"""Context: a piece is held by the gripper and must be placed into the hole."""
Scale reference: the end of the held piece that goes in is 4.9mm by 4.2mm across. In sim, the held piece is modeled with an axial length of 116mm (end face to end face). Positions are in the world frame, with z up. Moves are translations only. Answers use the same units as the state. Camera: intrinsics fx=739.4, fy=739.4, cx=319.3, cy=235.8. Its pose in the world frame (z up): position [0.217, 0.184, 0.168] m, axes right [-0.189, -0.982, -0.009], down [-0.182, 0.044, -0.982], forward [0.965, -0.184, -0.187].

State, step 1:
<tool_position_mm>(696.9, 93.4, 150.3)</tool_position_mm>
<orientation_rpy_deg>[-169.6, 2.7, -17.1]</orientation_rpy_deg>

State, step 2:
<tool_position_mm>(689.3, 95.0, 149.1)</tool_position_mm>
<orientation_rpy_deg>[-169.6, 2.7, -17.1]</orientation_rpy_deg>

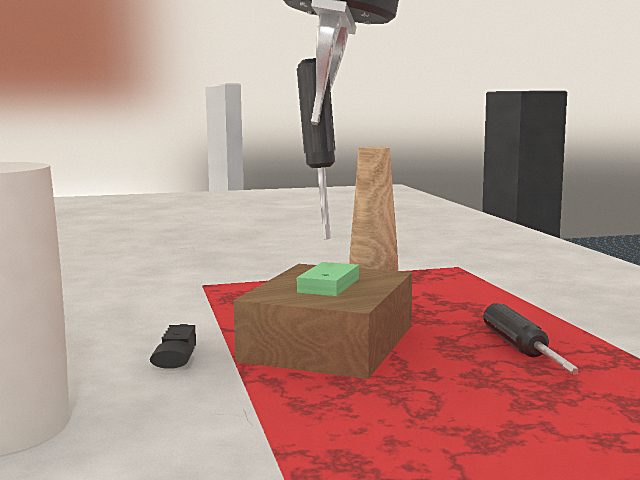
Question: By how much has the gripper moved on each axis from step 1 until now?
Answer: (-7.6, 1.6, -1.2)

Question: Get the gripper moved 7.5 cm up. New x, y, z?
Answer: (689.3, 95.0, 224.1)
